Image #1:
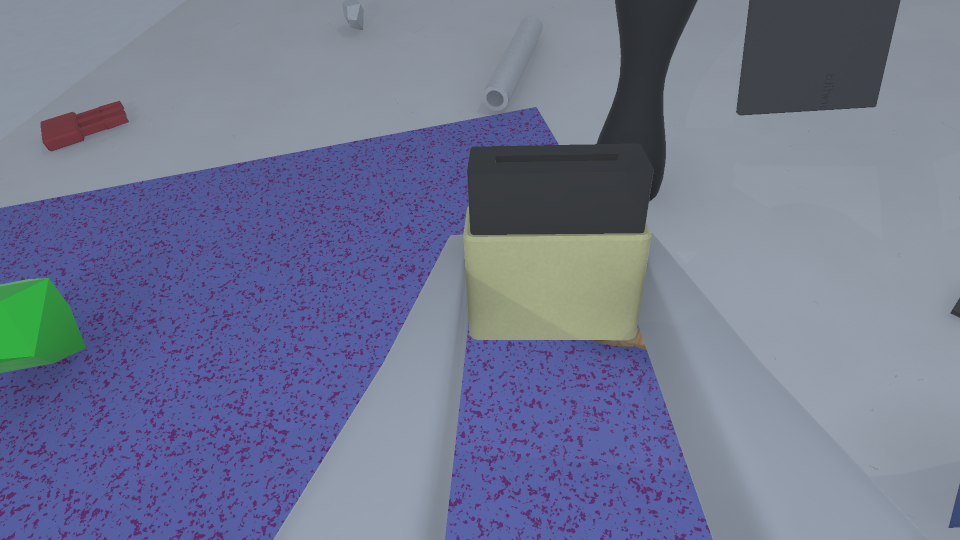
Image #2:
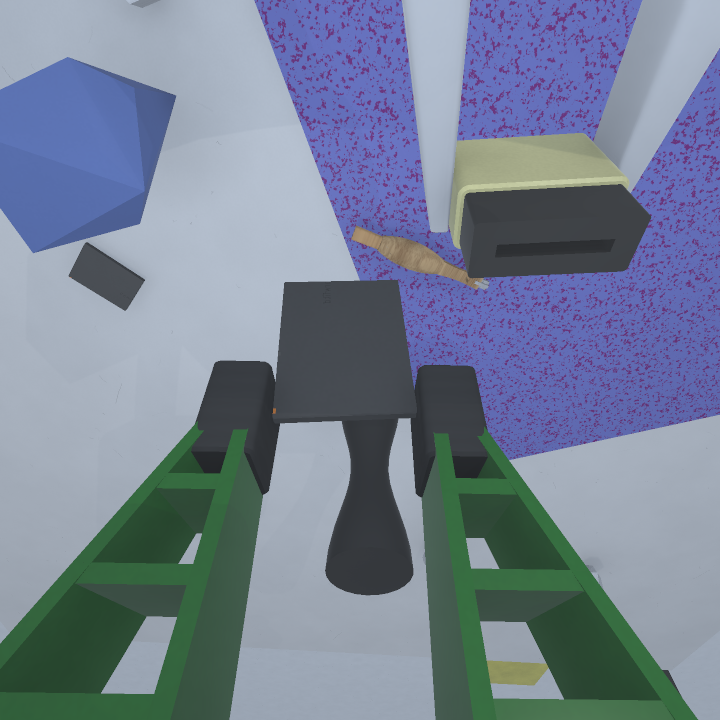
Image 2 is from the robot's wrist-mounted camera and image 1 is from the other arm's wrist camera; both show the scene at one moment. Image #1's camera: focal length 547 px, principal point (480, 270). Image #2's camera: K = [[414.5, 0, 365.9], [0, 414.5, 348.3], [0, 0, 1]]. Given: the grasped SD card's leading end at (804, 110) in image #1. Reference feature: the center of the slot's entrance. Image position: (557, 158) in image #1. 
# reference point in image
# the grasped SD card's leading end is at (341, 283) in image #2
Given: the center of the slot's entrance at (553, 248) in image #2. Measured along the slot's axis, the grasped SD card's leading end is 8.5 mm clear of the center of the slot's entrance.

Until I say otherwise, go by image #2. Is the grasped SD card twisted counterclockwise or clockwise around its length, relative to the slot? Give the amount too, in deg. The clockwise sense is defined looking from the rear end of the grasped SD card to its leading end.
5.0° clockwise
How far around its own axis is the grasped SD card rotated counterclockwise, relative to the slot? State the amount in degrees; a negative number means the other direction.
-5.0
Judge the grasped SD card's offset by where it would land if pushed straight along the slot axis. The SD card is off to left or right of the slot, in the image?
Left
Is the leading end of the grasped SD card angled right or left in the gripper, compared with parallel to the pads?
left
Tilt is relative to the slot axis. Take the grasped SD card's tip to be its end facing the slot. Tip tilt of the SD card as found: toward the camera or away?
As found, the tip is tilted 7.4° toward the camera.
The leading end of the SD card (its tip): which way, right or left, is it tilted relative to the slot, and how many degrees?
Left, 1.8°
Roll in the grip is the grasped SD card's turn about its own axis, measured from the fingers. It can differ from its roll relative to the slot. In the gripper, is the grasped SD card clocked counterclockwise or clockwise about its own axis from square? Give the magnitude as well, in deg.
0.2° clockwise
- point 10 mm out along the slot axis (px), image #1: (559, 109)
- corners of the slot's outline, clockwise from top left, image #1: (495, 156), (618, 153), (621, 160), (495, 162)
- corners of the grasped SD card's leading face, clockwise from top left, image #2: (284, 281), (397, 279), (397, 286), (285, 288)
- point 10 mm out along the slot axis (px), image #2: (568, 275)
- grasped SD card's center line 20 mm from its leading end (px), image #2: (343, 360)
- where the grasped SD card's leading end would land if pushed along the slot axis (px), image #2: (343, 260)
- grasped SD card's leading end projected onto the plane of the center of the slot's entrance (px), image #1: (791, 152)
